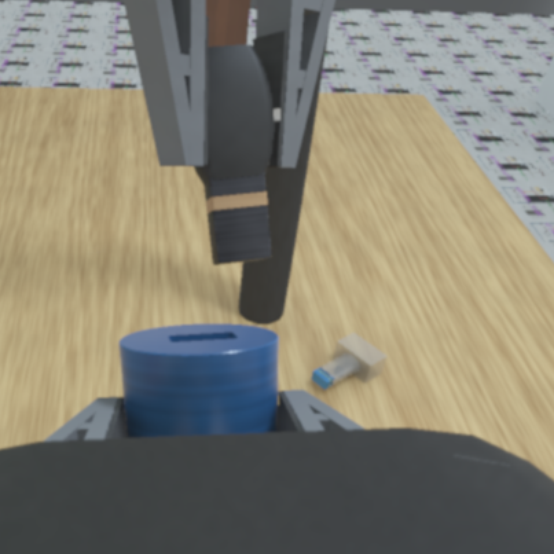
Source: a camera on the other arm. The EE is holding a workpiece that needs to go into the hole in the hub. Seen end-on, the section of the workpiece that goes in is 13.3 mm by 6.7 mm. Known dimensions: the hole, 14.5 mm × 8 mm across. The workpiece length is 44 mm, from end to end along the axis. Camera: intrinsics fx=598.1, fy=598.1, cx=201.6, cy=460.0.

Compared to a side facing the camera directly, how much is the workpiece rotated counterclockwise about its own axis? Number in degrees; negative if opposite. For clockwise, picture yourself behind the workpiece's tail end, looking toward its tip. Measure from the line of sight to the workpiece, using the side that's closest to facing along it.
+16

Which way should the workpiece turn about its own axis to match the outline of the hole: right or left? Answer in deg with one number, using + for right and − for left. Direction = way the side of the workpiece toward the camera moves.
-5

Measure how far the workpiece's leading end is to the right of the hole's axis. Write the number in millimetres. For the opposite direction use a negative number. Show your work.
Tip at [242, 261], hole at [202, 336]
Gap along the axis ≈ 13.7 mm
Pushed straight in, it lands at [242, 319]
Its miss has a component of 40.1 px right
Scale that way ≈ 4.29 px/mm
Offset = 40.1 / 4.29 = 9.3 mm
=> +9.3

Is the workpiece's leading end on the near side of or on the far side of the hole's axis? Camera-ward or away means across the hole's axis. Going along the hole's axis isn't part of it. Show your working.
Tip at [242, 261], hole at [202, 336]
Gap along the axis ≈ 13.7 mm
Pushed straight in, it lands at [242, 319]
Its miss has a component of 16.5 px to the far side
Scale that way ≈ 0.75 px/mm
Offset = 16.5 / 0.75 = 22.0 mm
=> far side

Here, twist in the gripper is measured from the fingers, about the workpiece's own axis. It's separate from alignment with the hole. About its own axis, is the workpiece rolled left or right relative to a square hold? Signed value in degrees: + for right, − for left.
-23

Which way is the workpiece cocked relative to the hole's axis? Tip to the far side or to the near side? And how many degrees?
near side, 7°

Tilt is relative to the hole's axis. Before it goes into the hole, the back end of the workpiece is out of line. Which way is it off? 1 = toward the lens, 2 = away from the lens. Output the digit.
2
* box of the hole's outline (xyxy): [167, 331, 239, 342]
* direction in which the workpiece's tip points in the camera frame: [0.12, 0.96, 0.26]
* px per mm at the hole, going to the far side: 0.9
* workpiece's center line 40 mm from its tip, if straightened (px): [240, 66]
